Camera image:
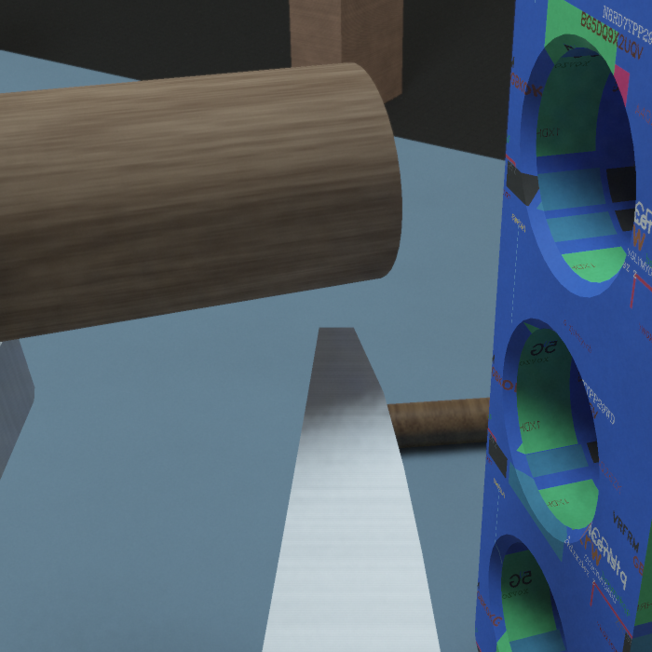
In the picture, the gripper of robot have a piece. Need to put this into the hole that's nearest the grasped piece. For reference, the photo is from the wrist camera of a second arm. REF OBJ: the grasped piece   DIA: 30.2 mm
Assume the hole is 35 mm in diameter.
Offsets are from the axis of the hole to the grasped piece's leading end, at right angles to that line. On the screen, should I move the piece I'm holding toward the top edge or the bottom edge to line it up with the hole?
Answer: bottom
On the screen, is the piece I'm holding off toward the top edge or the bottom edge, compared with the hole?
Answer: top
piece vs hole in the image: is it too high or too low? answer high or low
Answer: high
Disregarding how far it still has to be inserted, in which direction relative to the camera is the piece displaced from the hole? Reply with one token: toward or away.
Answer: away
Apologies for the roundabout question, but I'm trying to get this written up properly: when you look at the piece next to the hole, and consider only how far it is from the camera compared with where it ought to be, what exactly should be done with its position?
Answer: Move it closer to the camera
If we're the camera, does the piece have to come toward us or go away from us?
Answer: toward us
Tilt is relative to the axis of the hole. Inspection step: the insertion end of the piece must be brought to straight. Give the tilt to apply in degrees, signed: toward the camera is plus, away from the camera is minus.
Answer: 3.5°
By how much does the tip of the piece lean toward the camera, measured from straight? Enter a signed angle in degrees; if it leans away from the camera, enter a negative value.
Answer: -3.5°
